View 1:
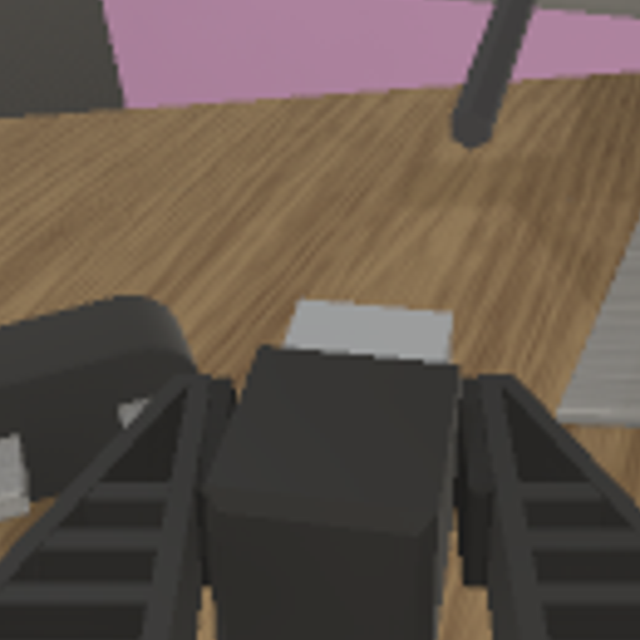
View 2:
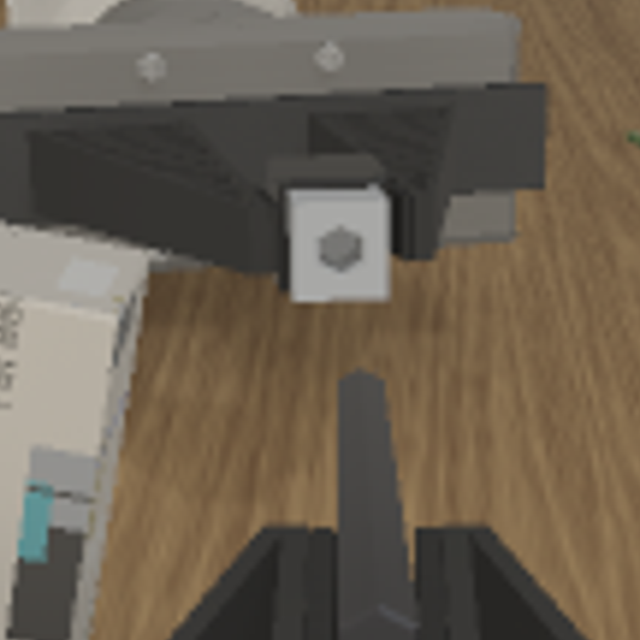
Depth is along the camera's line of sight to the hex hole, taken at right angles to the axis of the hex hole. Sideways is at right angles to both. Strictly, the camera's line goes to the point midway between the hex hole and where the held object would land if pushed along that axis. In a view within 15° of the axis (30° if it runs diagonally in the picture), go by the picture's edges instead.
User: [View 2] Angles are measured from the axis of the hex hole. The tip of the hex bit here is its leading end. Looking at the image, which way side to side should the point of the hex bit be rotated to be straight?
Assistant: Left
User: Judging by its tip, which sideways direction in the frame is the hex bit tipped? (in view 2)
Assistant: Right
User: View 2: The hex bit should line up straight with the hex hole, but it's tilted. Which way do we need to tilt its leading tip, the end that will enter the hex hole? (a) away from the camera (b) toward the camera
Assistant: b
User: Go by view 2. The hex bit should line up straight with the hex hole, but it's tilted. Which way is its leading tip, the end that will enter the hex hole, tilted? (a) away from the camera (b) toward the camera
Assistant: a
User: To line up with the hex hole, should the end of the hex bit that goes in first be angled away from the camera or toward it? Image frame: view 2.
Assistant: toward
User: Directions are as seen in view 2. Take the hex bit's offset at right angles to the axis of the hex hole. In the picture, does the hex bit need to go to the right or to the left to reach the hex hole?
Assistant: It needs to go to the right.
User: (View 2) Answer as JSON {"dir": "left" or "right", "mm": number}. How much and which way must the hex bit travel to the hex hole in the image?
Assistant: {"dir": "right", "mm": 4}
